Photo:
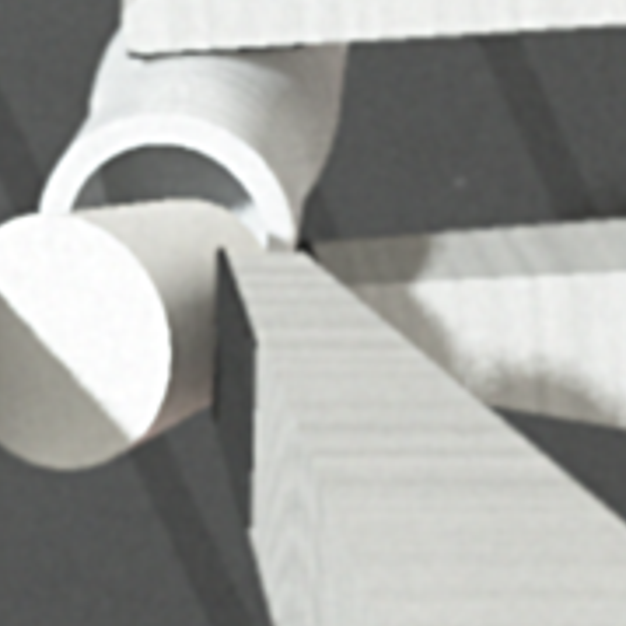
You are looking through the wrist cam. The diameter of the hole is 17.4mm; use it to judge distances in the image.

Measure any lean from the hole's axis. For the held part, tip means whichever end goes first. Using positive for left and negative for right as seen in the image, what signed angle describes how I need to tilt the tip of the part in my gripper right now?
21°

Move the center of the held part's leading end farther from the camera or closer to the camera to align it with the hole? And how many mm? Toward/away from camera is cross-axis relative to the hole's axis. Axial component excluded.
1.0 mm closer

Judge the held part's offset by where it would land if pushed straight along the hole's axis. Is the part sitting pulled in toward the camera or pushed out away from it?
Pushed out away from the camera, 1.0 mm.

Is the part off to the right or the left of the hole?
It's off to the right.

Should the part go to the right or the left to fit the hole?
It should go to the left.

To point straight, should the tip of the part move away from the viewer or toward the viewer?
toward

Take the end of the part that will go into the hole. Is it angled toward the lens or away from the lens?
Away from the lens
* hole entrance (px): [164, 240]
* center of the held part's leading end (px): [191, 298]
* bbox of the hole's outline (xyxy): [65, 142, 265, 338]
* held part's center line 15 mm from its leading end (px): [109, 324]
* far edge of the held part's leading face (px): [160, 386]
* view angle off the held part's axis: 26°
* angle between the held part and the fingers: 34°
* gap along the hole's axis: 9.0 mm
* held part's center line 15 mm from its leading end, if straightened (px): [172, 358]
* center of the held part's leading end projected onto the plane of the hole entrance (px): [200, 266]
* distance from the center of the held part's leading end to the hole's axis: 3.8 mm
